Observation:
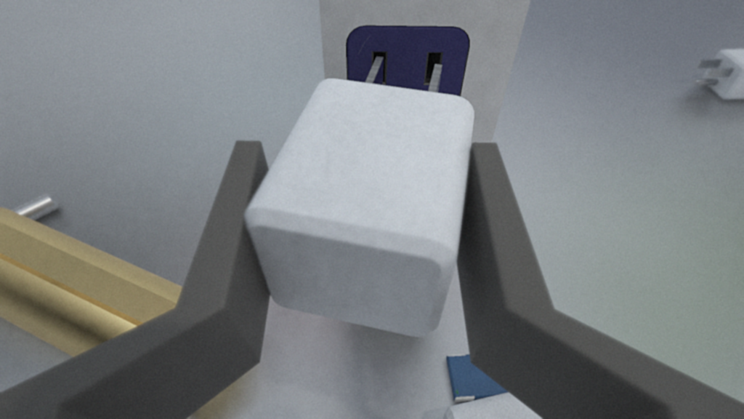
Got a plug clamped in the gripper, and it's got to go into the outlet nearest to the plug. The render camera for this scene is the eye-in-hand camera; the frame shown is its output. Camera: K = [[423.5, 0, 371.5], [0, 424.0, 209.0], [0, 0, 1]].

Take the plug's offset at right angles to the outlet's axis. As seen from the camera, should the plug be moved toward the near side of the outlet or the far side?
far
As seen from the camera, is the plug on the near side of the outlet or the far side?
near
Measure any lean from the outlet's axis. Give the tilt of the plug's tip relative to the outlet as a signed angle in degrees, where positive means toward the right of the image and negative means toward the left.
+14°
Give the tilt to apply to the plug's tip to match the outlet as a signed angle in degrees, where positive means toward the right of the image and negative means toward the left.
-14°
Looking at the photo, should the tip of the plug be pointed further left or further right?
It should be pointed further left.
